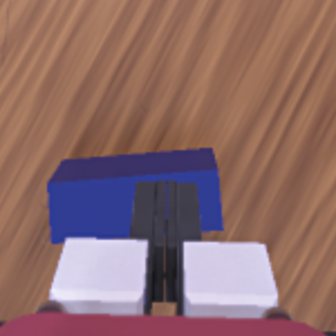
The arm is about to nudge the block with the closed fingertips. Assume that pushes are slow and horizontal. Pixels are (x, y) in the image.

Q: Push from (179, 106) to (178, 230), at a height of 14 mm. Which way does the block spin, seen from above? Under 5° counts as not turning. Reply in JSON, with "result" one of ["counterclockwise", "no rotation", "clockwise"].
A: {"result": "clockwise"}
